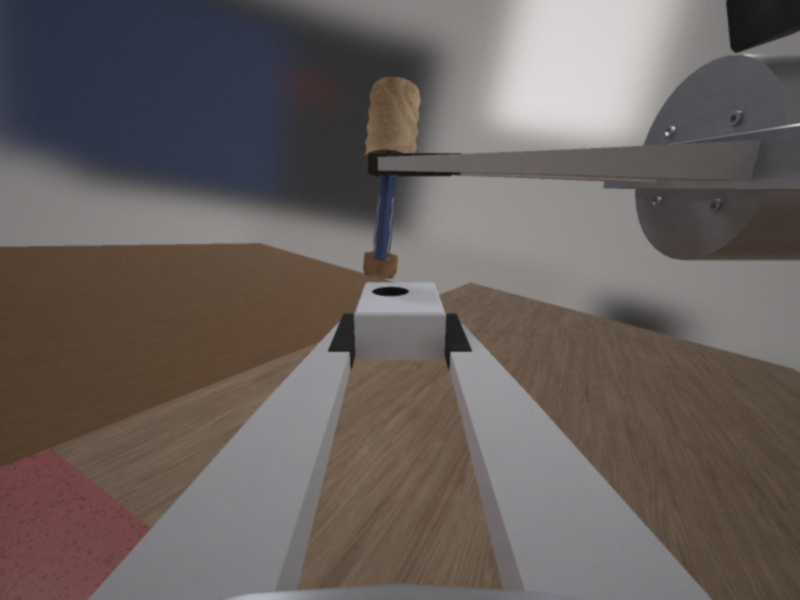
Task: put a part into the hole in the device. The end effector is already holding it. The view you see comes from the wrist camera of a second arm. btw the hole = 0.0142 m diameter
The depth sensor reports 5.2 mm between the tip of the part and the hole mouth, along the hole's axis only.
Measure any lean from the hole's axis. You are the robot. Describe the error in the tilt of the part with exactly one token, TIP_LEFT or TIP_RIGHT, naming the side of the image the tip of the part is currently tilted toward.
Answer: TIP_LEFT

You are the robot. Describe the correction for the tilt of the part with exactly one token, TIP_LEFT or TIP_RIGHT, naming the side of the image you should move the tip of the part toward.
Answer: TIP_RIGHT

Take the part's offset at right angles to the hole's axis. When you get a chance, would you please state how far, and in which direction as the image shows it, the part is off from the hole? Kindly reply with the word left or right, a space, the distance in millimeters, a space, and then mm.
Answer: left 4.4 mm

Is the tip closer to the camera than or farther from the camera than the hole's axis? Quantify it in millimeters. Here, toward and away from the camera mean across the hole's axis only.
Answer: farther, 2.6 mm

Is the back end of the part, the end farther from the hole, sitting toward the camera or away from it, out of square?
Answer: Away from it

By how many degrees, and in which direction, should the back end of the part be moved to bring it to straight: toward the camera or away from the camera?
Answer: 20°, toward the camera

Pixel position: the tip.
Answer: x=379, y=276

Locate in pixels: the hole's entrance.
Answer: x=390, y=291

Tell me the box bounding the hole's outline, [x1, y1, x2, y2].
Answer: [372, 286, 408, 296]

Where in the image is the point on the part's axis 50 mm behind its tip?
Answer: x=390, y=154

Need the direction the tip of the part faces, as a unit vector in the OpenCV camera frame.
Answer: [-0.09, 0.99, -0.06]

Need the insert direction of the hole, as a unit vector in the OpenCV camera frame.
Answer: [0.00, 0.96, 0.29]

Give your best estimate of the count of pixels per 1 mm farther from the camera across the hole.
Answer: 0.7

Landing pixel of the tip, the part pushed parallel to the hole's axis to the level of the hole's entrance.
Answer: x=379, y=289
